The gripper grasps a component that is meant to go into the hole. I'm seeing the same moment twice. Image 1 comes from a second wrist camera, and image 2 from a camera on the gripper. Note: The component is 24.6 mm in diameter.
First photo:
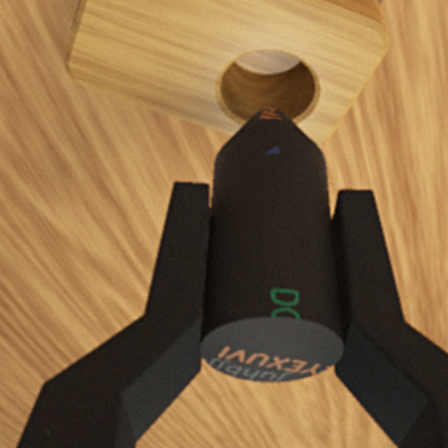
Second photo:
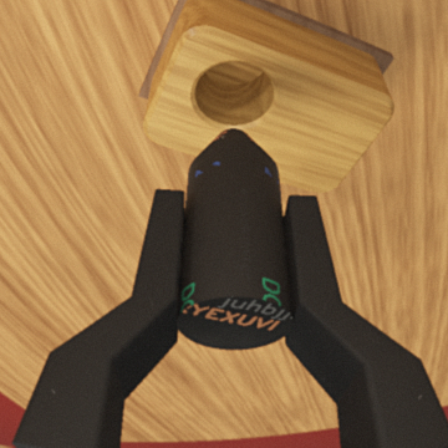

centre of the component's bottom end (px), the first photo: (269, 124)
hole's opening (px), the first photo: (267, 92)
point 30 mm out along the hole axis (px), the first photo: (268, 176)
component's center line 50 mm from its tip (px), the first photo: (271, 305)
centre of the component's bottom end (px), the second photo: (233, 141)
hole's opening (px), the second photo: (234, 97)
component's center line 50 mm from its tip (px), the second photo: (234, 287)
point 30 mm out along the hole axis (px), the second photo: (235, 164)
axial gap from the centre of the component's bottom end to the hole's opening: 16.5 mm
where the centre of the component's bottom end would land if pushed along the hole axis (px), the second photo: (232, 106)
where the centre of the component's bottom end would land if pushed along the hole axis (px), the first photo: (269, 81)

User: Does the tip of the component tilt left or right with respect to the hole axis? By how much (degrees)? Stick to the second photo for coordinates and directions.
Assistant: 0°

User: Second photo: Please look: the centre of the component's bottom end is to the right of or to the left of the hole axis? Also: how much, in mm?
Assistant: left, 0.5 mm

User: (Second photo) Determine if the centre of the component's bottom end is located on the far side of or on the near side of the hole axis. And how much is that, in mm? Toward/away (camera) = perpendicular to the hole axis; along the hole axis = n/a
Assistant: far side, 3.6 mm

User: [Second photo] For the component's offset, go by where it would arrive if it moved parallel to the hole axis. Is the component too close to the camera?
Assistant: No.
